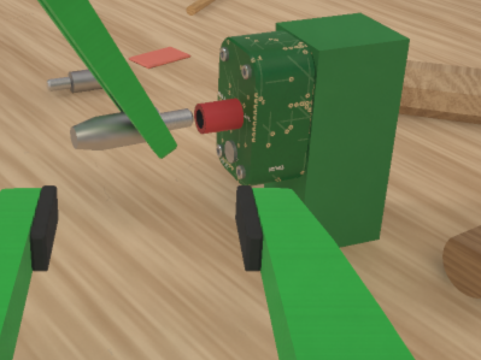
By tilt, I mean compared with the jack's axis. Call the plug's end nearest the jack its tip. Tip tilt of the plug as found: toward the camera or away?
As found, the tip is tilted 4° away from the camera.

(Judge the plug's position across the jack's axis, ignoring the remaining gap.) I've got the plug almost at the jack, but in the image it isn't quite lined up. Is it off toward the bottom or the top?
top

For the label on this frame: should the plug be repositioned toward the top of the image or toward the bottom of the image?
Bottom
